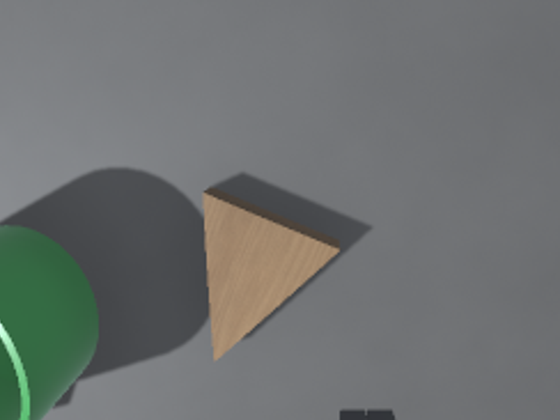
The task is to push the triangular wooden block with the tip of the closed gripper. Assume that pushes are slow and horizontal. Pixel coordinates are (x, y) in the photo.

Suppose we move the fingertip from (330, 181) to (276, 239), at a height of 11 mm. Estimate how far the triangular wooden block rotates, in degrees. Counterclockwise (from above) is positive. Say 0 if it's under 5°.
0
